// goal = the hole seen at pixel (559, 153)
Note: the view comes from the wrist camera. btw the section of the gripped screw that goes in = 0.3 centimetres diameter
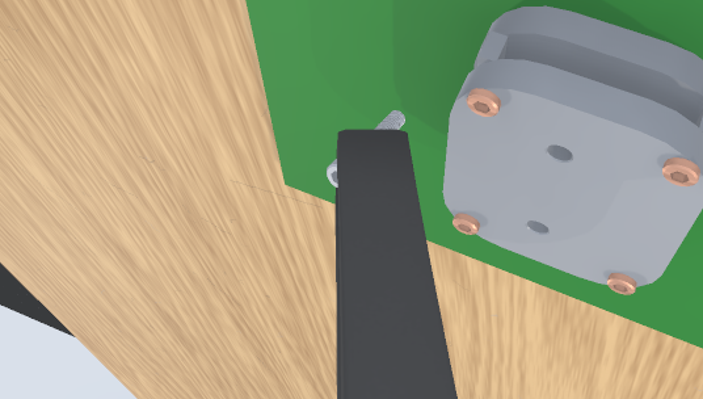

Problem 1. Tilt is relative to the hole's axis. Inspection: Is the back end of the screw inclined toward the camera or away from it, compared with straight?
The back end is inclined 19° toward the camera.

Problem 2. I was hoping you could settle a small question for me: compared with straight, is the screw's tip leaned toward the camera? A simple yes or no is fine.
No

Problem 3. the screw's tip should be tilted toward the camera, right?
yes

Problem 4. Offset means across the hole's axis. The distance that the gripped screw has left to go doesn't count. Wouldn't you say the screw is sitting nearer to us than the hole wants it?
No

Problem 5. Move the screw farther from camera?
No

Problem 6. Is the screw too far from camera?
Yes

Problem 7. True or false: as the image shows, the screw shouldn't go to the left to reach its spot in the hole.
True

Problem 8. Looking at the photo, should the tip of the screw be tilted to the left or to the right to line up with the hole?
To the left.

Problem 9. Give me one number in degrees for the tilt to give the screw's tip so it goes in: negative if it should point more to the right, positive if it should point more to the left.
+10°

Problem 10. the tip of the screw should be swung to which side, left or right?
left
